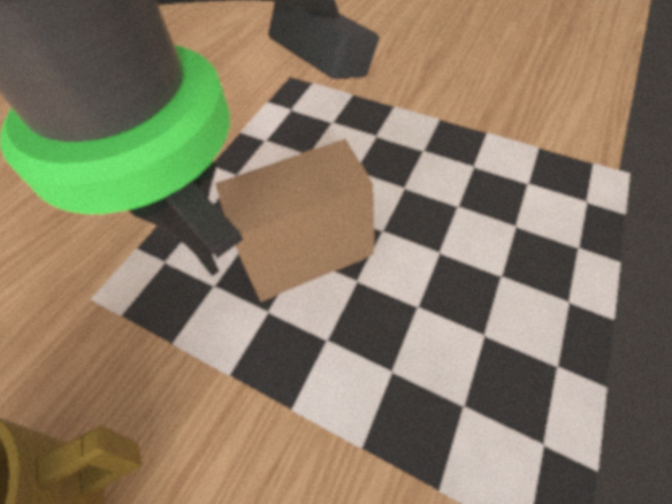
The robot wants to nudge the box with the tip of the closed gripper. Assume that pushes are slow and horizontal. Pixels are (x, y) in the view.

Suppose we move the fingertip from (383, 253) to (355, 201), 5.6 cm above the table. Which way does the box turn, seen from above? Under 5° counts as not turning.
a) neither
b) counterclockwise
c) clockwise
b
